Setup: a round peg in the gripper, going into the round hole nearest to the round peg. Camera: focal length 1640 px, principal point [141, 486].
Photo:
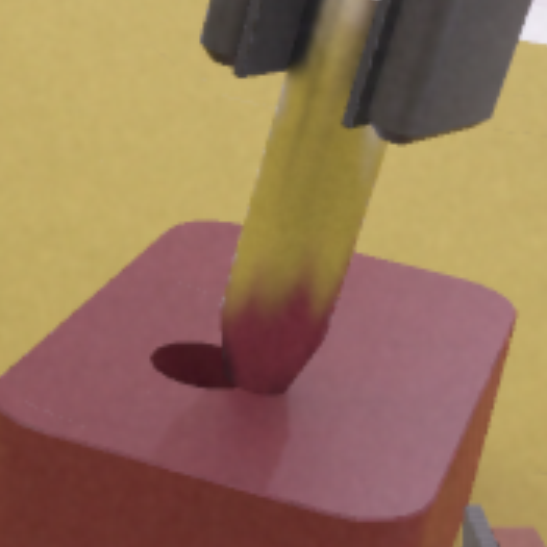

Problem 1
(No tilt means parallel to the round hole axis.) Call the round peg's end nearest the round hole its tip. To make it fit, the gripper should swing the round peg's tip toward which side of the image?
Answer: Right
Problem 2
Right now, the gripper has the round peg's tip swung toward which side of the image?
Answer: Left
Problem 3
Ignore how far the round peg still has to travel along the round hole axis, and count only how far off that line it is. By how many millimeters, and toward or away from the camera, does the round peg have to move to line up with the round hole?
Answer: 3 mm away from the camera.
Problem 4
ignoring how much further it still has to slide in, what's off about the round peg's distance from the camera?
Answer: it's too close
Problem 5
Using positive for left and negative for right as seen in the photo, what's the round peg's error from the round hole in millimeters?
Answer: -7 mm
